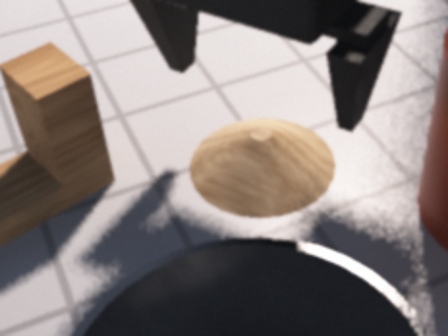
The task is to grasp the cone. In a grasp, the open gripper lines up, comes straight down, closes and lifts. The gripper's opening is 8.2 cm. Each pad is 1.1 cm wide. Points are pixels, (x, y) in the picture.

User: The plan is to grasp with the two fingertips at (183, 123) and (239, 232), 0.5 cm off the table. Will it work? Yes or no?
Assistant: No
